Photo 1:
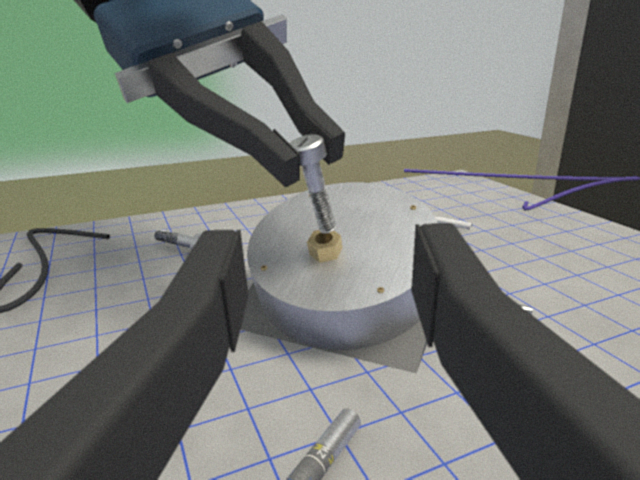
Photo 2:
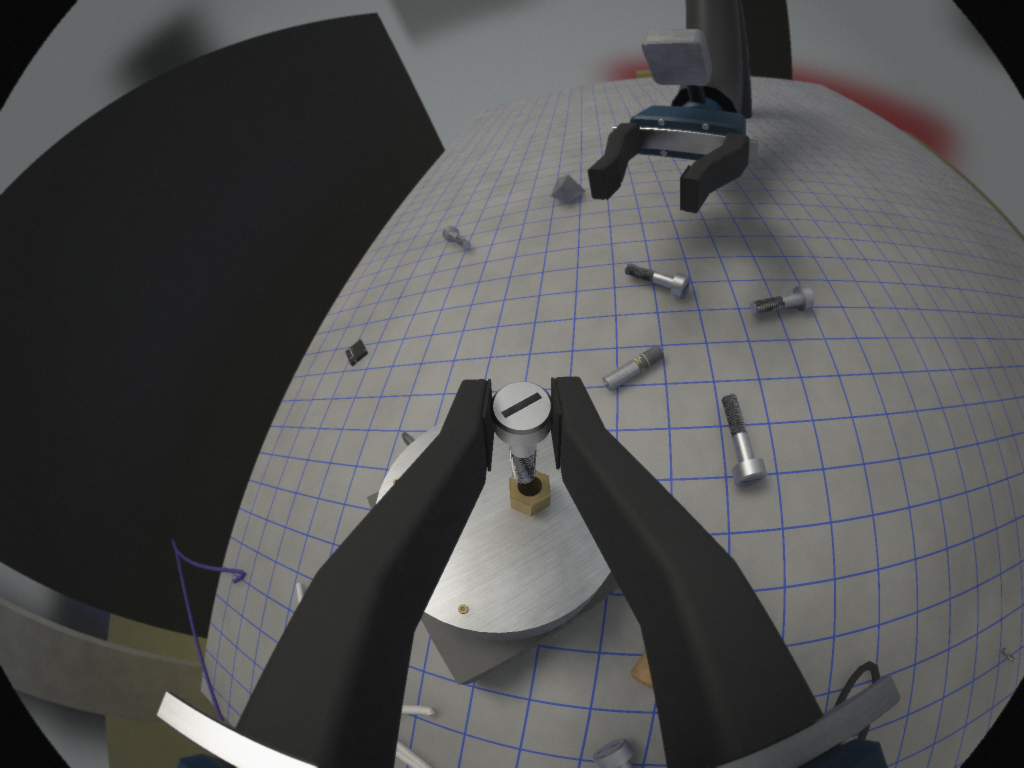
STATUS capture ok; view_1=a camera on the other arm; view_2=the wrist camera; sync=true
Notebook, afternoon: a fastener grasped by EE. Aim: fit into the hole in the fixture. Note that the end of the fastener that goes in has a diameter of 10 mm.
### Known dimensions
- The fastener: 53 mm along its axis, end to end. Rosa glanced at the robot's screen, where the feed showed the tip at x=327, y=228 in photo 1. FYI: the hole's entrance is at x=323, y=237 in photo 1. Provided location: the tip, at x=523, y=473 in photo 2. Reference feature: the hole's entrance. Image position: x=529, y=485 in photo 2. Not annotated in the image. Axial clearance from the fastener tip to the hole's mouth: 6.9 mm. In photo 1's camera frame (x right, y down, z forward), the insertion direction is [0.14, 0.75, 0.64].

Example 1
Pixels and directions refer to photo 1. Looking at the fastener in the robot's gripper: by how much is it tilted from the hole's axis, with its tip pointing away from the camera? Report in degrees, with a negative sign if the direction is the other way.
-8.4

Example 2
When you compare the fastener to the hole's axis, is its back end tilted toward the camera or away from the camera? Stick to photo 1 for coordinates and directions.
away

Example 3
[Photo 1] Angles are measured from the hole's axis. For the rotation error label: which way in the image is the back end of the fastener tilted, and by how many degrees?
Left, 5.1°

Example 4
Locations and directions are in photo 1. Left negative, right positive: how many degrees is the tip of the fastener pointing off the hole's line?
5.1°

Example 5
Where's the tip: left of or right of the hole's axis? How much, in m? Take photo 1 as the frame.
right, 0.003 m

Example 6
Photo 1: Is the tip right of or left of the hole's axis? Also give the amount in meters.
right, 0.003 m
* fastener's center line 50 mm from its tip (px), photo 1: x=305, y=146
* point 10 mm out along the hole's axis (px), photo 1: x=321, y=224
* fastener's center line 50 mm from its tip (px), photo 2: x=521, y=410
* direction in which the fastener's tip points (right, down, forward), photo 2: [0.03, 0.58, 0.81]
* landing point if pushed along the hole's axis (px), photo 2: x=523, y=481
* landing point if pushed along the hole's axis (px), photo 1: x=329, y=237

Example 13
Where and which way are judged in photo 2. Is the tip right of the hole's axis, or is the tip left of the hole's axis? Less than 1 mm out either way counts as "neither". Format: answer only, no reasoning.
left

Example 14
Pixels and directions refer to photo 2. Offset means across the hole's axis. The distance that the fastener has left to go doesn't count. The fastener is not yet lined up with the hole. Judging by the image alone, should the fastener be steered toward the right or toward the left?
Toward the right

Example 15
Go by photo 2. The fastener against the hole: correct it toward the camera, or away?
toward the camera

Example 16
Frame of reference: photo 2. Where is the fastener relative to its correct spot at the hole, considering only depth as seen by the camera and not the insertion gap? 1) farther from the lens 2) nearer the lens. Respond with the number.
1
